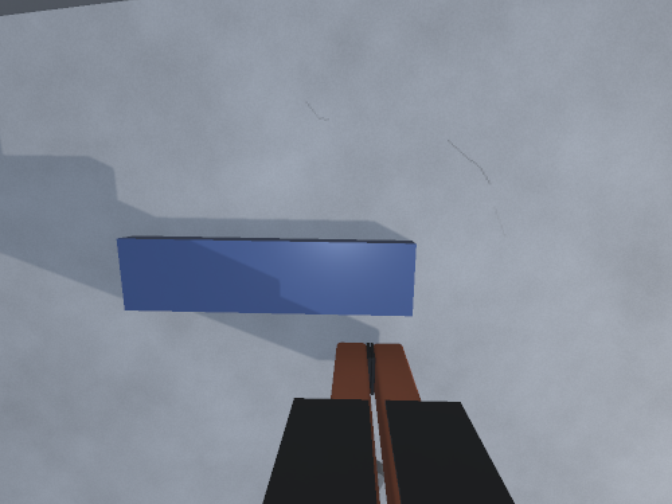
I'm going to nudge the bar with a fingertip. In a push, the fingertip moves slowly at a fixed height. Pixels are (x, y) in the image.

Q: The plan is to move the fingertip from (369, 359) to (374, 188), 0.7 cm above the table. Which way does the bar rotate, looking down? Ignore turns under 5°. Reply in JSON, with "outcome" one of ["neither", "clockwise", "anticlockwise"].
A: {"outcome": "anticlockwise"}

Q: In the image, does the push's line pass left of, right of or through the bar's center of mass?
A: Right of it

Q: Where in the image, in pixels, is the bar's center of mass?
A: (270, 275)

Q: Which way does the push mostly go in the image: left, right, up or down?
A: up
